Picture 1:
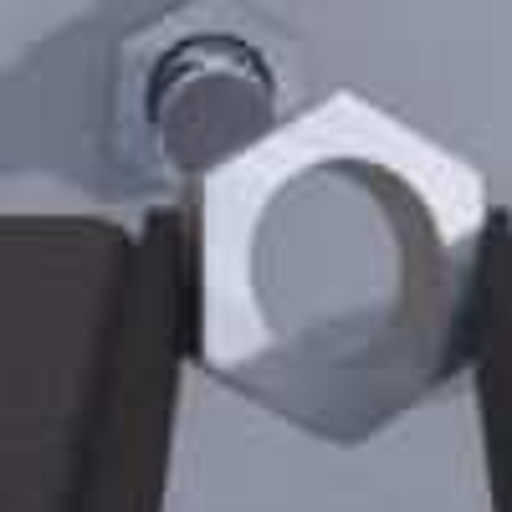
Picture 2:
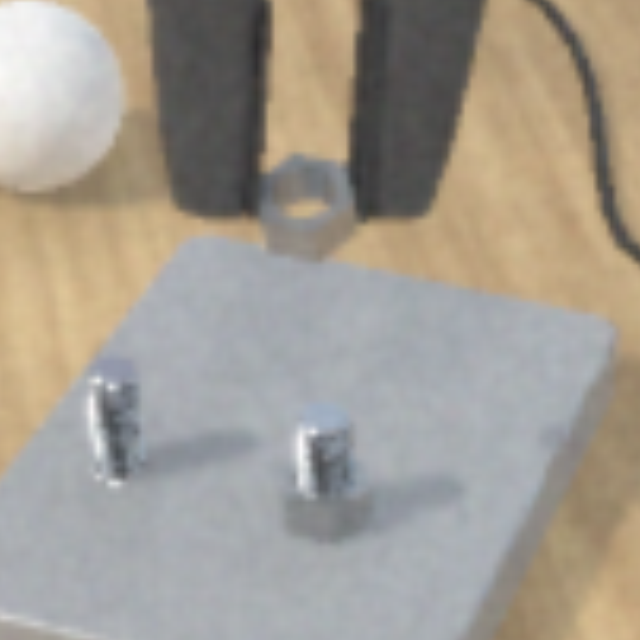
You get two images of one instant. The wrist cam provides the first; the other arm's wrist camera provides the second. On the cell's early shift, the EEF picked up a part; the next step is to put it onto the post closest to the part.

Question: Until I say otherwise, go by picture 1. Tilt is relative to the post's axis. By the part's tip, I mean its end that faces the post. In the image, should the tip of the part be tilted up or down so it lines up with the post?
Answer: up
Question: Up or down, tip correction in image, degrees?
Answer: Up 15°
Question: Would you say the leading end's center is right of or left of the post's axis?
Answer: right
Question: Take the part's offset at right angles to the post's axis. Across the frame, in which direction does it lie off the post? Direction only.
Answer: right
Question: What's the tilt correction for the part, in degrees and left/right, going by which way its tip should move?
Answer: 10° right
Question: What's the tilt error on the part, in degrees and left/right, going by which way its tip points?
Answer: 10° left
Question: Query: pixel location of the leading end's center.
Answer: (308, 266)
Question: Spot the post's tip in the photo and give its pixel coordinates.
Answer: (217, 129)
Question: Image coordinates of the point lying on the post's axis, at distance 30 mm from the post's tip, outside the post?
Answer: (258, 317)
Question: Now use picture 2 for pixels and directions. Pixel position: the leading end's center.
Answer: (308, 225)
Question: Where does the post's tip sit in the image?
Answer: (324, 416)
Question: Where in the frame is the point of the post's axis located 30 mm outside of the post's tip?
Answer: (330, 173)
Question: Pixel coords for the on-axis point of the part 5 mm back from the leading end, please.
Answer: (303, 192)
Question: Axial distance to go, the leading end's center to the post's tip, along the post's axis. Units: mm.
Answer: 24.1 mm
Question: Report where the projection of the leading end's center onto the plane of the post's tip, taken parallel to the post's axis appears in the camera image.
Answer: (305, 418)
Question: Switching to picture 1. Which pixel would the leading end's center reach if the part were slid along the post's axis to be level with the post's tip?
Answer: (261, 129)
